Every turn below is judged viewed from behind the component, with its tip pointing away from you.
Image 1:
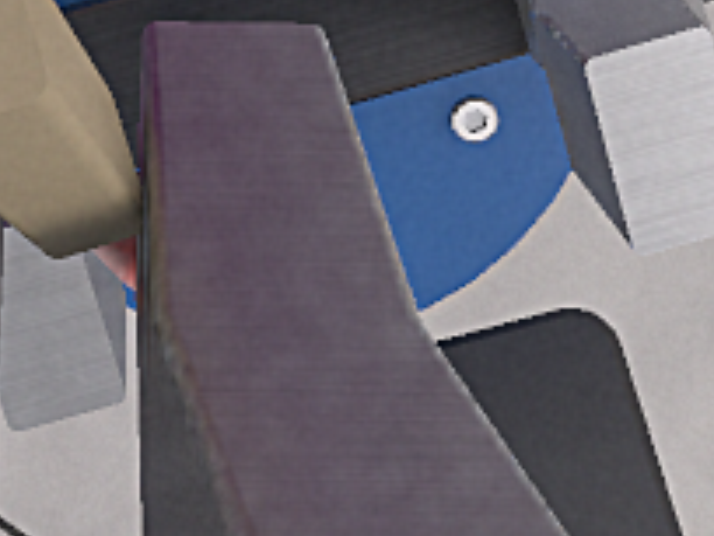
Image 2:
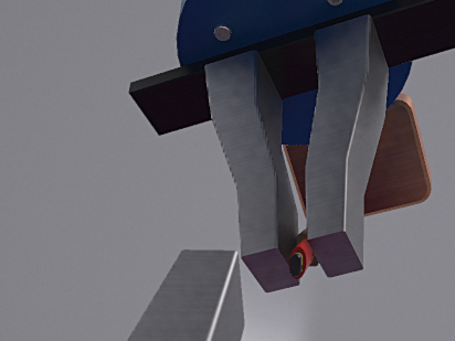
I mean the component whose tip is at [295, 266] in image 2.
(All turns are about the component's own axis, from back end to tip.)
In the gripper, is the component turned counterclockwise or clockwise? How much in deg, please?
Counterclockwise, 18°
